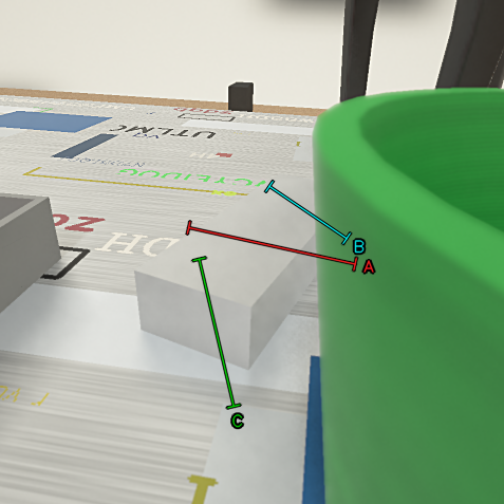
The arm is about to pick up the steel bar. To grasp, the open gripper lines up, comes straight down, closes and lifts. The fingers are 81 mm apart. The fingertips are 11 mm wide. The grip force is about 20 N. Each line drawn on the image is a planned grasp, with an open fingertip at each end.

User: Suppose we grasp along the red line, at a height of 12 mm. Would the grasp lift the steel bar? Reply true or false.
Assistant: true
